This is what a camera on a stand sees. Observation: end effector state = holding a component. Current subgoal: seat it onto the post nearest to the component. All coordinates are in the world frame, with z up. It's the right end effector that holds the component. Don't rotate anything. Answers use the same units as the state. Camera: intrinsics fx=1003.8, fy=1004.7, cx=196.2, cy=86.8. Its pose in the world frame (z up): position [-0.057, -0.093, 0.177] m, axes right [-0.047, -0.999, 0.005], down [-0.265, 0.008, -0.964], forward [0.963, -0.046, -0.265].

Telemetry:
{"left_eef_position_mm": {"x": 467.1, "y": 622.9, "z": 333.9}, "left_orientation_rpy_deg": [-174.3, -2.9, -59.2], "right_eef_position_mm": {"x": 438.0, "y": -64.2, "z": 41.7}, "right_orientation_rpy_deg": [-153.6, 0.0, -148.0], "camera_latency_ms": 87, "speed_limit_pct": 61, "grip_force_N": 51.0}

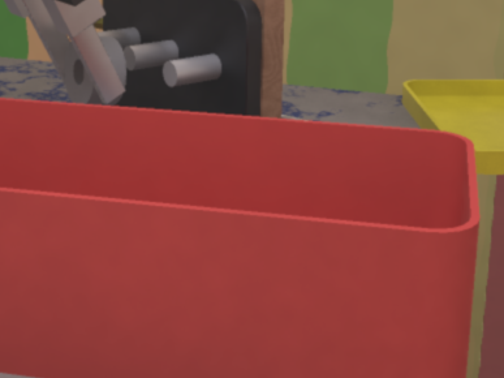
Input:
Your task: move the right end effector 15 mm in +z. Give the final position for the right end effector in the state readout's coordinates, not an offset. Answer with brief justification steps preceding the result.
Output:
Now at {"x": 438.0, "y": -64.2, "z": 41.7}
Move by {"x": 0.0, "y": 0.0, "z": 15.0}
x: 438.0 + 0.0 = 438.0
y: -64.2 + 0.0 = -64.2
z: 41.7 + 15.0 = 56.7
=> {"x": 438.0, "y": -64.2, "z": 56.7}
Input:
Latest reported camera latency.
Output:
87 ms
